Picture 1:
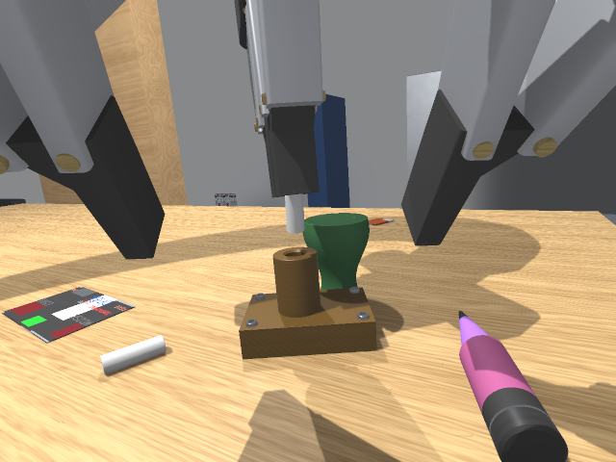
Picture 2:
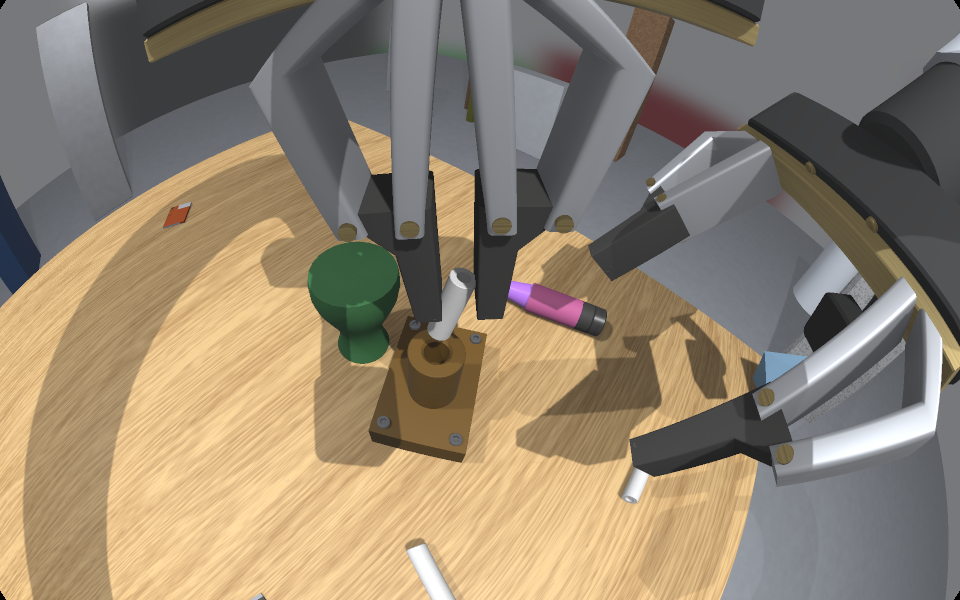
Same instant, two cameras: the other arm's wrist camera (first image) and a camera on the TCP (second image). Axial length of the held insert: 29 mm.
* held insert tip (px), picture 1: [295, 229]
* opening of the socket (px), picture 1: [294, 253]
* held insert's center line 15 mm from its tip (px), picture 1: [294, 202]
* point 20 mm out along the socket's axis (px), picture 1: [291, 215]
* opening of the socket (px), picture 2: [436, 351]
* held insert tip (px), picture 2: [439, 330]
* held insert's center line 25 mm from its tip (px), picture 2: [460, 285]
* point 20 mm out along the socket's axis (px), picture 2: [440, 320]
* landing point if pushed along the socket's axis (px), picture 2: [437, 348]
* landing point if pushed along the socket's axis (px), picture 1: [297, 252]
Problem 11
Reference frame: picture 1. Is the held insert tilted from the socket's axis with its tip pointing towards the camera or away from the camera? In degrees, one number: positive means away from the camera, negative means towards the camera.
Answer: +11
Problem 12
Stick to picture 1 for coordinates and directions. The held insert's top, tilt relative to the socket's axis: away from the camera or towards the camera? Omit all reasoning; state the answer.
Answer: towards
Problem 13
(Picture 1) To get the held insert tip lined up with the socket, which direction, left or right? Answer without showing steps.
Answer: left
